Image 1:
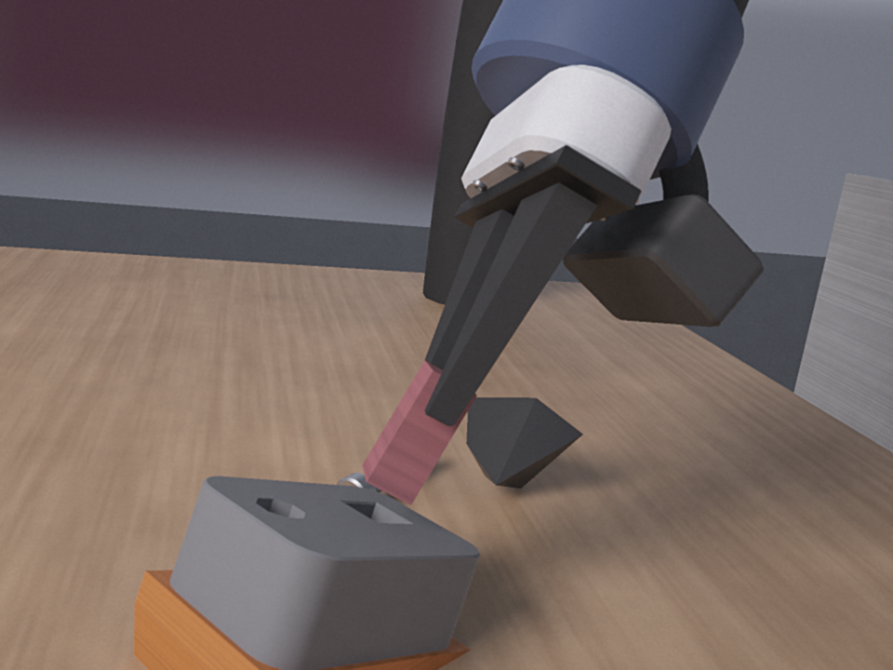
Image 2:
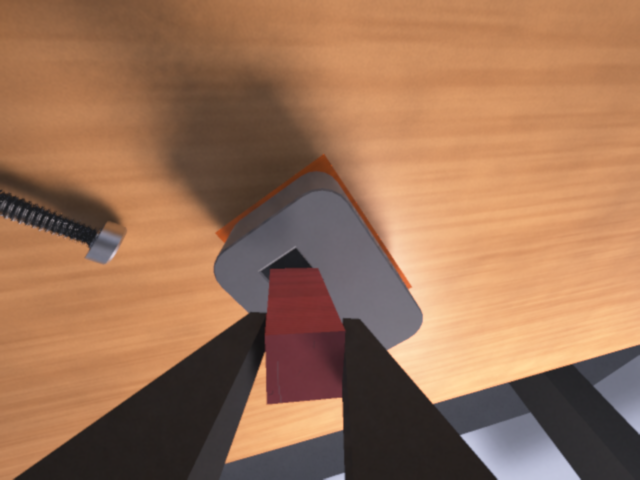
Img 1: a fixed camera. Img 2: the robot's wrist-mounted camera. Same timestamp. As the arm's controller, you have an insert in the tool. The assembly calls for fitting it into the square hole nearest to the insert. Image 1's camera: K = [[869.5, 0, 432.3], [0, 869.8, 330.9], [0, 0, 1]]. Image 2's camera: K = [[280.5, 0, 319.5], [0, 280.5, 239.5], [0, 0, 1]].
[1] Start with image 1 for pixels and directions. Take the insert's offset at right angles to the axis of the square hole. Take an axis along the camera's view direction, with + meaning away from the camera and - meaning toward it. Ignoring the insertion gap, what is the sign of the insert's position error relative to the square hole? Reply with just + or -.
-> -

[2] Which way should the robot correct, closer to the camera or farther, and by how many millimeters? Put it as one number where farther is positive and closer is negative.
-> +1.2 mm

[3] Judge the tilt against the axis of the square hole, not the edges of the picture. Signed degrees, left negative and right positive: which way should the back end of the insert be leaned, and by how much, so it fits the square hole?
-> -12°

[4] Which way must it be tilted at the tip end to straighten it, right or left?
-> right
